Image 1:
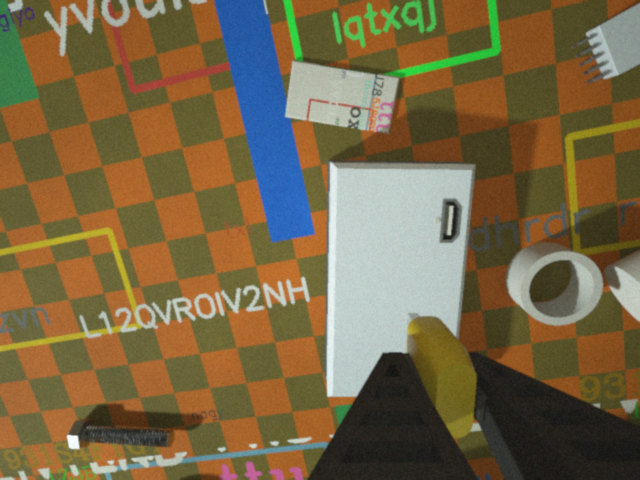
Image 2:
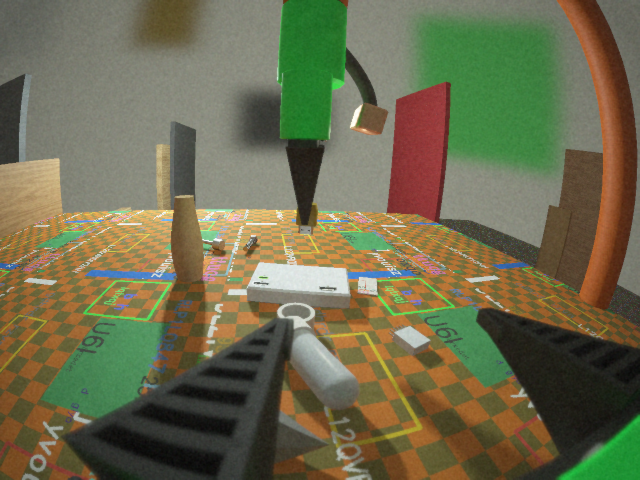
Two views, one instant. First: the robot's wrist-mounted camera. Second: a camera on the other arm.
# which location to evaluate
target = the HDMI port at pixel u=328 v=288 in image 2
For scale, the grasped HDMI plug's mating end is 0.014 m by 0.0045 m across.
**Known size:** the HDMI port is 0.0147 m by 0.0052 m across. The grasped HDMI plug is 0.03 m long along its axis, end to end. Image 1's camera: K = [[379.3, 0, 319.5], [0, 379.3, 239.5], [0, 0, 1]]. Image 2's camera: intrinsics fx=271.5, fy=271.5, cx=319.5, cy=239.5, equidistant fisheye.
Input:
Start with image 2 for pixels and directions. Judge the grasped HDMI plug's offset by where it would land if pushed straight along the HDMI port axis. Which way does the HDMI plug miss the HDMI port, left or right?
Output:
left
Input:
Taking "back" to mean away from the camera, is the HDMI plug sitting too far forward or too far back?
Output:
too far back
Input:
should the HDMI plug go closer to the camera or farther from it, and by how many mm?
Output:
closer to the camera, 23.9 mm
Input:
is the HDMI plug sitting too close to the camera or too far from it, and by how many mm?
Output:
too far from the camera, 23.9 mm
